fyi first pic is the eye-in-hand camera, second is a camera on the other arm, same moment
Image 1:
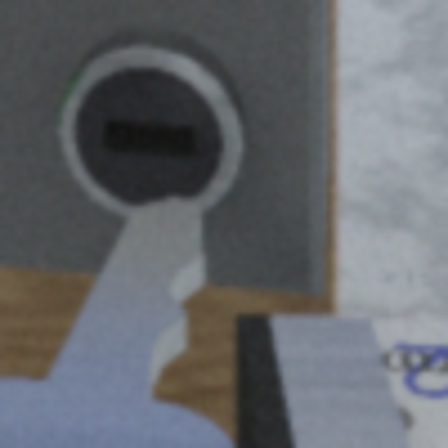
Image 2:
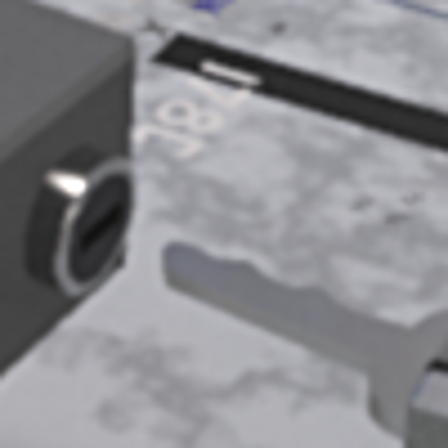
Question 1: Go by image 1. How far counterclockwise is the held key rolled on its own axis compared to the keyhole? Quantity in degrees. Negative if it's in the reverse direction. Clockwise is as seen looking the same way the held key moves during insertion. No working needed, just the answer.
0

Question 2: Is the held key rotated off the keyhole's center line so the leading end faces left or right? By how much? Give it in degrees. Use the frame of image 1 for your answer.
Right, 6°

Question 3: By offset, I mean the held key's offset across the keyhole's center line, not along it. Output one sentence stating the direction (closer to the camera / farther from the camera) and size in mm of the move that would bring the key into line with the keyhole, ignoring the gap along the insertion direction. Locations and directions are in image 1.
Move it 2.4 mm closer to the camera.

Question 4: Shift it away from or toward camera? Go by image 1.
Toward

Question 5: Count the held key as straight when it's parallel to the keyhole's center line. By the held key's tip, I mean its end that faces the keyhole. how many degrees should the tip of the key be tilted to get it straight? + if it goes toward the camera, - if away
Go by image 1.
+2°

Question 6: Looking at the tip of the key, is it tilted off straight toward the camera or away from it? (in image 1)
Away
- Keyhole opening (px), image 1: [148, 138]
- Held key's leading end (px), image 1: [187, 213]
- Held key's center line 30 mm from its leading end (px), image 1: [107, 395]
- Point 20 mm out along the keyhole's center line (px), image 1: [118, 248]
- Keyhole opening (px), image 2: [100, 227]
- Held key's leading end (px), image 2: [166, 253]
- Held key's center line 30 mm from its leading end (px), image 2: [377, 344]
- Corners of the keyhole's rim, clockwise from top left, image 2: [80, 234], [120, 200], [119, 221], [79, 256]
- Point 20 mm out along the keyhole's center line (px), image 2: [244, 286]
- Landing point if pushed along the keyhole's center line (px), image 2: [118, 234]
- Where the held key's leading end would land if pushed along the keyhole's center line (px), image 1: [194, 176]
